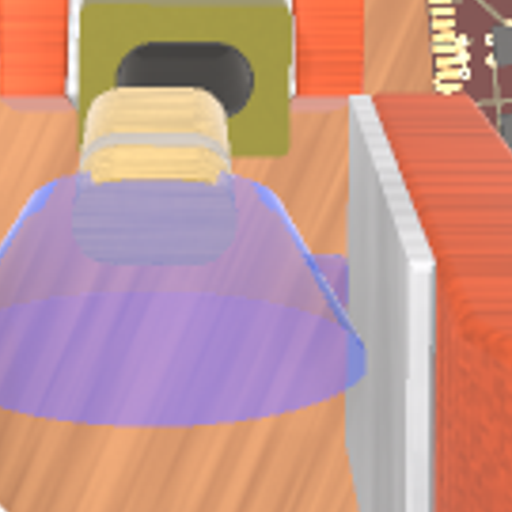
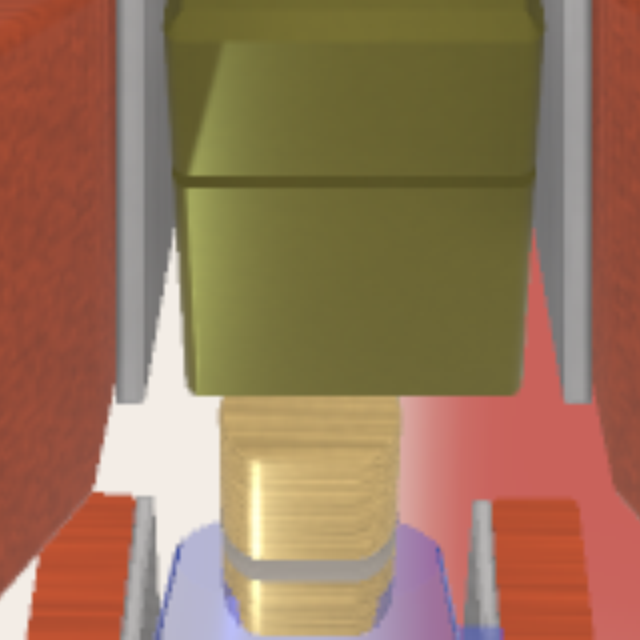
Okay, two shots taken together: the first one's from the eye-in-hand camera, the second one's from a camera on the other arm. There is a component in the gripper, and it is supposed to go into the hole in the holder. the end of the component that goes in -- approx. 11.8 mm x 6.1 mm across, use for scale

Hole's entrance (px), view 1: (184, 81)
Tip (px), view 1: (156, 122)
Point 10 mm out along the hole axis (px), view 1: (188, 119)
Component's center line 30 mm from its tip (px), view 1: (153, 294)
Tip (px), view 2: (310, 406)
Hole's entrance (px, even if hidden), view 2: (353, 274)
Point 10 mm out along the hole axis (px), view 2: (353, 379)
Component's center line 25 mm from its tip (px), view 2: (307, 628)
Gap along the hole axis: 11.9 mm
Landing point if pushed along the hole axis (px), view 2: (308, 282)
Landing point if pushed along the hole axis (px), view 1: (154, 75)
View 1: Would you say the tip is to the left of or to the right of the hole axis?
Left
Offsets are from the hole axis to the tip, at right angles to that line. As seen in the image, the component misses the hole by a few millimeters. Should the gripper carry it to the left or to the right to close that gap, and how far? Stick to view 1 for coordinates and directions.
To the right, 2.7 mm
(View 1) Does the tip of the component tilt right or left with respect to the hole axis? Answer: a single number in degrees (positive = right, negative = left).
1
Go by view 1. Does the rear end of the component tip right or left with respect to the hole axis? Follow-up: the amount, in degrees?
Left, 1°
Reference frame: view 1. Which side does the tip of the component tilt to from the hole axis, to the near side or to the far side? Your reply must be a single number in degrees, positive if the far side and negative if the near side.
0
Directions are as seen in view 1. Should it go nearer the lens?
No
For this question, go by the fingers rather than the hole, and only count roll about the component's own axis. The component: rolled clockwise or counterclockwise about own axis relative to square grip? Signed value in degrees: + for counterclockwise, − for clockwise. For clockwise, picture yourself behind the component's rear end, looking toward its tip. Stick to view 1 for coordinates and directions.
0
